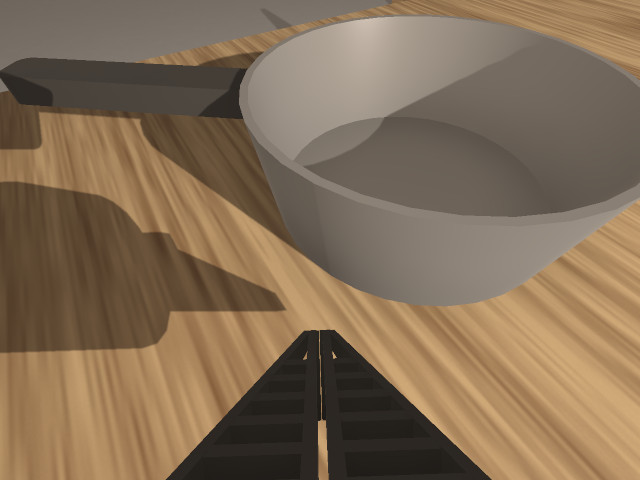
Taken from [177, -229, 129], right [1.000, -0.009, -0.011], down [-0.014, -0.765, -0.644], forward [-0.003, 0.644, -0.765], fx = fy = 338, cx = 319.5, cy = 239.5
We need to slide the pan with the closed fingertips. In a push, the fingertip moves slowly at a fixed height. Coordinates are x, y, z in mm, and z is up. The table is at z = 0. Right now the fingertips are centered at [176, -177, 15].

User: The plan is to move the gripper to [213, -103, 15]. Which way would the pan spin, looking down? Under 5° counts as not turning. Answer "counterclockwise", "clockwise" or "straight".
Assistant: straight

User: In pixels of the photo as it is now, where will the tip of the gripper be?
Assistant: [390, 194]

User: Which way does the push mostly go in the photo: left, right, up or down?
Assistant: up

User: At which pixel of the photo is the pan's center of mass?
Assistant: [405, 156]

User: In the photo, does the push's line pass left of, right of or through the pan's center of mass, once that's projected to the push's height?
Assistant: Through it

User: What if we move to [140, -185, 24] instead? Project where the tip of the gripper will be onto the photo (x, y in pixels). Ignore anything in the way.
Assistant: [206, 349]

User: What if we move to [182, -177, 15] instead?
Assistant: [334, 336]

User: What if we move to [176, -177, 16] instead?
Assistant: [319, 335]

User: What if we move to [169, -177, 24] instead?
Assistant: [295, 325]
